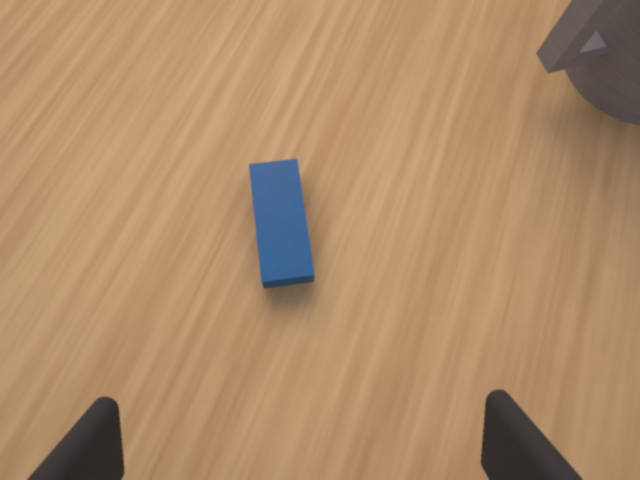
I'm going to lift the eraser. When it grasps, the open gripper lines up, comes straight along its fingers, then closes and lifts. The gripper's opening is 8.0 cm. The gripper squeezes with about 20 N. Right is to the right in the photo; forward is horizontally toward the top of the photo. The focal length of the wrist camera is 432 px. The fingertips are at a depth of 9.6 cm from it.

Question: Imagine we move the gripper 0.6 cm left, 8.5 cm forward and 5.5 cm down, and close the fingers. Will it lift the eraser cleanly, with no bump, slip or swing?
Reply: No.

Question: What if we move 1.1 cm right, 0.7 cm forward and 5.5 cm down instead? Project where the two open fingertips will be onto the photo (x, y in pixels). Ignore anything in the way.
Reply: [222, 400] and [451, 395]

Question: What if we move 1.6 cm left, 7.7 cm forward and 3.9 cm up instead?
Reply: [19, 20] and [432, 26]

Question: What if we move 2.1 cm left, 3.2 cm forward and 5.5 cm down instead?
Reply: [138, 327] and [358, 324]
